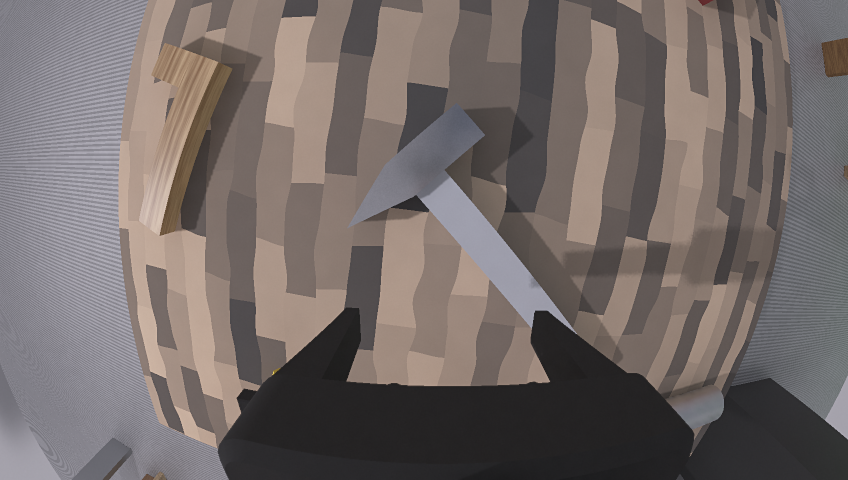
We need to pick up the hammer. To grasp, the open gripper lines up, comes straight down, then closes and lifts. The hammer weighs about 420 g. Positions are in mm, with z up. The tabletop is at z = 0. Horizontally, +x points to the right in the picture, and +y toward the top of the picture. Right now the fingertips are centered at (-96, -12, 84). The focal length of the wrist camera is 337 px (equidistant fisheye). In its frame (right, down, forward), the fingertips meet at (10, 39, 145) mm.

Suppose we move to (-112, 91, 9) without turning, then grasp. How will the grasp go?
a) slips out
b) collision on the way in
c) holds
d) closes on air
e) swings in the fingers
a

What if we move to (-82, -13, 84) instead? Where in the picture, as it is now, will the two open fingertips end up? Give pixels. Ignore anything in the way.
(391, 325) and (560, 325)

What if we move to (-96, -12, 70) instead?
(365, 310) and (524, 313)

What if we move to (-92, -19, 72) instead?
(372, 325) and (530, 327)

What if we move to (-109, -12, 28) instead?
(357, 282) and (485, 286)

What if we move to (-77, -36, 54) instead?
(407, 338) and (544, 337)

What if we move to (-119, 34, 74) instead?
(309, 218) and (483, 222)

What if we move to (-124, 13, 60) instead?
(313, 255) and (468, 259)
